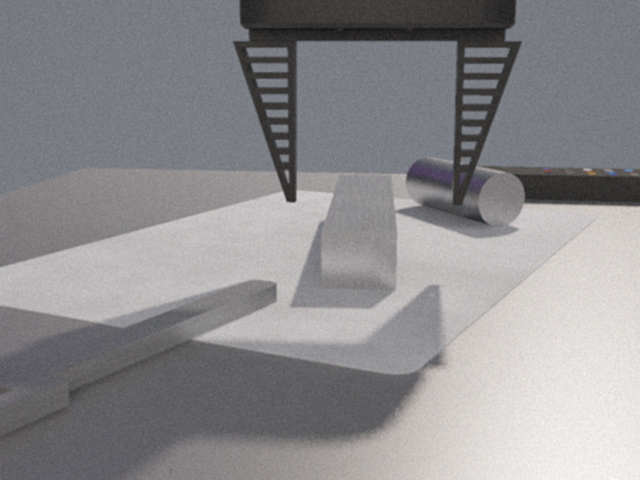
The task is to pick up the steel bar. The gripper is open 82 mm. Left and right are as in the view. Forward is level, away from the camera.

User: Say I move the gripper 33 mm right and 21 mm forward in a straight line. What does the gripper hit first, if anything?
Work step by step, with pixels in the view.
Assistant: Path of the gripper's tip: (373, 203) to (431, 196)
Height above the table: 34 mm to 34 mm
Nothing is in the way.
Answer: Nothing
